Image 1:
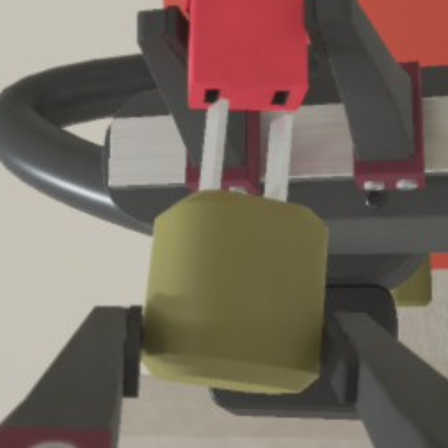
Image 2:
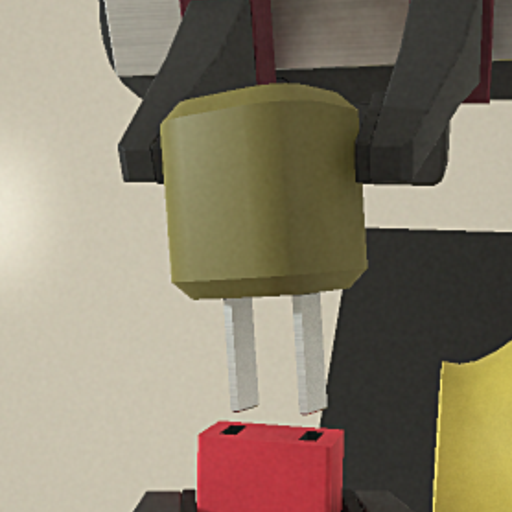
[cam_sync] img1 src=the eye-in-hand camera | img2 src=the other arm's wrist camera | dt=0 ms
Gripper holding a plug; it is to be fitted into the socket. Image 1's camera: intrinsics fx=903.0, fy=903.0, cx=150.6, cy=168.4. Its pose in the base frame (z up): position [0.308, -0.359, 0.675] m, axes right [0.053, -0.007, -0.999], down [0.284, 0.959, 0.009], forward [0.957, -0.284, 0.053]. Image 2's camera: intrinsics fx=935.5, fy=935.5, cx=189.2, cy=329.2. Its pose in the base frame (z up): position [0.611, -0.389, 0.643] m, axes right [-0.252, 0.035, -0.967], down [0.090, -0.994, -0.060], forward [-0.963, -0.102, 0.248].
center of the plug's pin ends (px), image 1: (250, 110)
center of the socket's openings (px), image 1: (246, 97)
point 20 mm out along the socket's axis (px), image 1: (246, 201)
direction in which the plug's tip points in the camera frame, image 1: [0.12, -0.95, 0.28]
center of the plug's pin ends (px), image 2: (278, 410)
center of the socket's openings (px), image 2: (272, 432)
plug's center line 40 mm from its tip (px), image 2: (262, 159)
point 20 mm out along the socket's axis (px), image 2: (274, 307)
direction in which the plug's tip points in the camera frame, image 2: [0.07, 1.00, 0.07]
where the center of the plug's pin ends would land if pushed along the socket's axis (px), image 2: (278, 430)
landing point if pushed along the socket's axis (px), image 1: (250, 93)

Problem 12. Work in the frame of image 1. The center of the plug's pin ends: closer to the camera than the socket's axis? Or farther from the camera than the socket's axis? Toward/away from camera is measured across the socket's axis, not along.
closer

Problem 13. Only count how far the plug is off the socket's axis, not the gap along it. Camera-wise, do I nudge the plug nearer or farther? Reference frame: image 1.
farther

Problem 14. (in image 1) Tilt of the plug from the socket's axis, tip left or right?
right

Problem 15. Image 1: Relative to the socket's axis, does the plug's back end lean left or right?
left

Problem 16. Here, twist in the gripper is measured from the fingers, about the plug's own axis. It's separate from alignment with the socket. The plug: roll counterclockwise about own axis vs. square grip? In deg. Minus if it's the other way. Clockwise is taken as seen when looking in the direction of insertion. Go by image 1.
-18

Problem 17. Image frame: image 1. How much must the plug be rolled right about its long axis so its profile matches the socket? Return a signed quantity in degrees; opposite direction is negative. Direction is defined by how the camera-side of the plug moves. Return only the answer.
-18

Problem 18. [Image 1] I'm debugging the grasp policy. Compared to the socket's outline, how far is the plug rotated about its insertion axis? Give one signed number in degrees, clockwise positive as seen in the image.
18°

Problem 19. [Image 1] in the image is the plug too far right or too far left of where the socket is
too far right

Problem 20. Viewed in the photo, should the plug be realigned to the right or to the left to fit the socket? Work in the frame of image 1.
Left

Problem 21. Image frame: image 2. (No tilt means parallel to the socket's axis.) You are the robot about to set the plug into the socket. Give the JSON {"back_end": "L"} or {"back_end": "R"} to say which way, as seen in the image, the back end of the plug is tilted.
{"back_end": "L"}

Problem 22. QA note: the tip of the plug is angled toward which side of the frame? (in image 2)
Right

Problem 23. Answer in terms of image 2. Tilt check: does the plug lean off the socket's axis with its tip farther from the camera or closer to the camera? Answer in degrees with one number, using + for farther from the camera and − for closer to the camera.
-1
